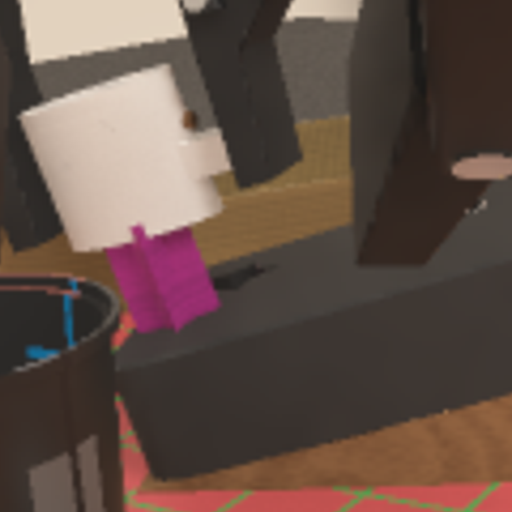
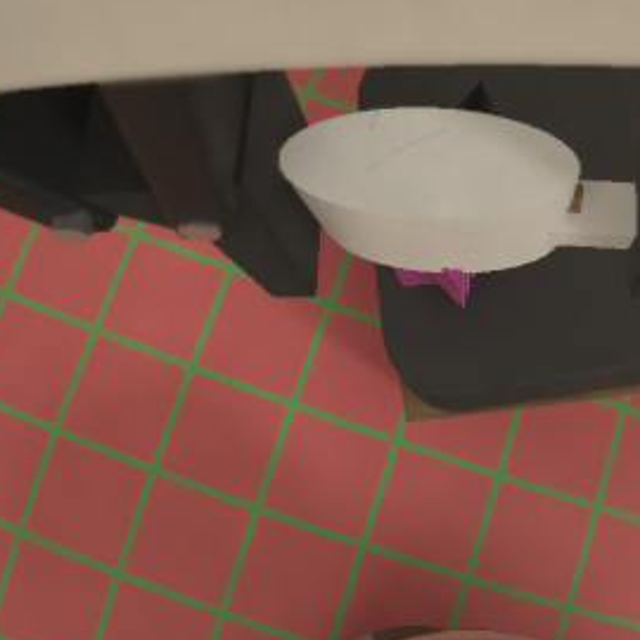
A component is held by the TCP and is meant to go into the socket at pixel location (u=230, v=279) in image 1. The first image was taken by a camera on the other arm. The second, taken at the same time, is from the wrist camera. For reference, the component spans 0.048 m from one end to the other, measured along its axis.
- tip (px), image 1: [181, 316]
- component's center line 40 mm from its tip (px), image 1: [107, 131]
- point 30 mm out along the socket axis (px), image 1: [183, 148]
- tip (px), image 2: [449, 257]
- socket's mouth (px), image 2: [468, 135]
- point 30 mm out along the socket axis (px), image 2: [459, 50]
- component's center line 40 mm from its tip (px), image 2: [432, 184]
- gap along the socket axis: 1 mm
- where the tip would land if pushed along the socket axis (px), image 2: [450, 258]
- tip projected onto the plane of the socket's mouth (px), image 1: [182, 319]
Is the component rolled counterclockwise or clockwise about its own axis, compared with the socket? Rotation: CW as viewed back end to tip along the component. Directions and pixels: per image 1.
clockwise
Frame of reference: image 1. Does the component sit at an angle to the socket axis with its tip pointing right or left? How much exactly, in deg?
right, 1°
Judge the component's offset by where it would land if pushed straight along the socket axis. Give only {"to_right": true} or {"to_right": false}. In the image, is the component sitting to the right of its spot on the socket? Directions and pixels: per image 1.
{"to_right": false}
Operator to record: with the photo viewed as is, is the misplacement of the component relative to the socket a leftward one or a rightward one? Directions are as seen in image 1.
Leftward
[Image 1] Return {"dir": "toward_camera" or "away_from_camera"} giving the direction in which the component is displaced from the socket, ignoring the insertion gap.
{"dir": "toward_camera"}
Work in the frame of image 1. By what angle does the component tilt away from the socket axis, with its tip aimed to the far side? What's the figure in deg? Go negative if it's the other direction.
4
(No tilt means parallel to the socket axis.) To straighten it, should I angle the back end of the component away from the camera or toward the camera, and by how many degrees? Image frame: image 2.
Away from the camera, 4 degrees
